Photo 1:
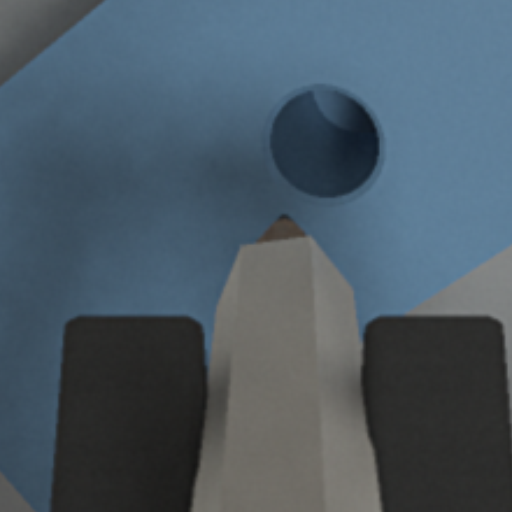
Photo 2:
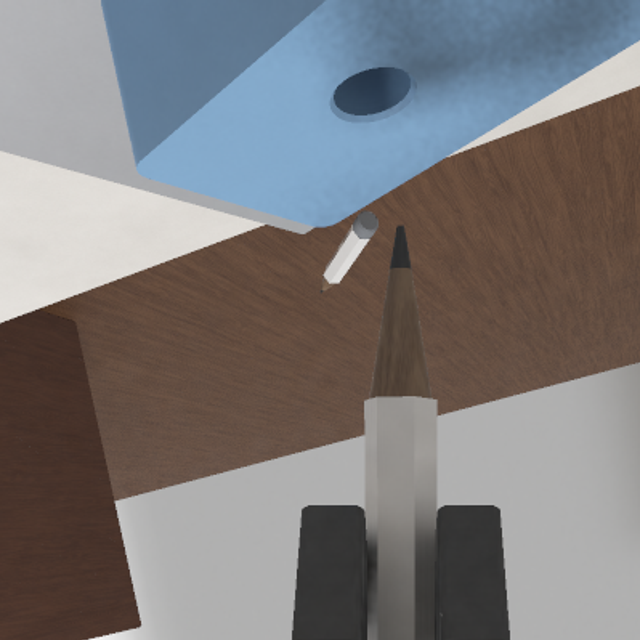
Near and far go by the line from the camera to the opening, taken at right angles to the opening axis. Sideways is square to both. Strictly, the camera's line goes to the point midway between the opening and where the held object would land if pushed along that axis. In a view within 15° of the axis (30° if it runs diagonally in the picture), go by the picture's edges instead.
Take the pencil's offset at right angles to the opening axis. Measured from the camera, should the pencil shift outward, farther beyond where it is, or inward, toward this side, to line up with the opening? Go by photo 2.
Outward
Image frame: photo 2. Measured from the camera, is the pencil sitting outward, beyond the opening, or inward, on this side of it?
Inward
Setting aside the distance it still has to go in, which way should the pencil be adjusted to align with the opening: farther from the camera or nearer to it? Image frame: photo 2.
Farther
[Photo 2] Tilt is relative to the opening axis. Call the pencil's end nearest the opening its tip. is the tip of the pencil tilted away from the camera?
no
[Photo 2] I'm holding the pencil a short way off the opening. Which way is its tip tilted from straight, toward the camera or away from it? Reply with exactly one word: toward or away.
toward
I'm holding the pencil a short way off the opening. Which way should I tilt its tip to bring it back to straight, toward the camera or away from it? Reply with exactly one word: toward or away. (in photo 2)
away
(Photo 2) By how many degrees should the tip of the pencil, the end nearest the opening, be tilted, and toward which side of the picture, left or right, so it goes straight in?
12° to the left
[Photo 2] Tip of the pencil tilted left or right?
Right
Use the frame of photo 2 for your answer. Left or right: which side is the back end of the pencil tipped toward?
Left
